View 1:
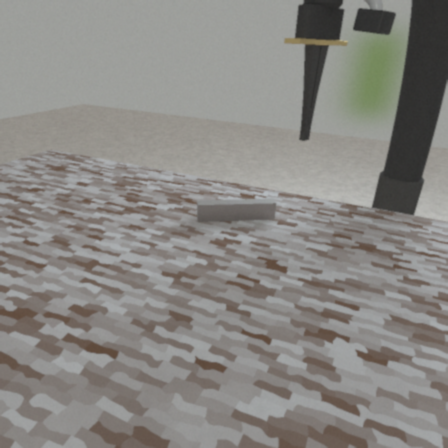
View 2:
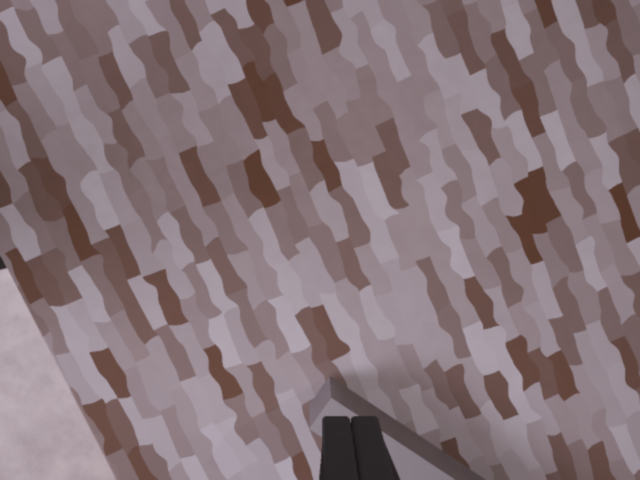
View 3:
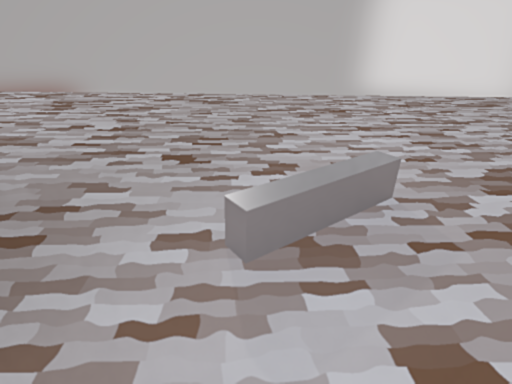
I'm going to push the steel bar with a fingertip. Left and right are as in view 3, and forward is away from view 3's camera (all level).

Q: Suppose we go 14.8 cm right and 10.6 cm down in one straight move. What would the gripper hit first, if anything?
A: Nothing
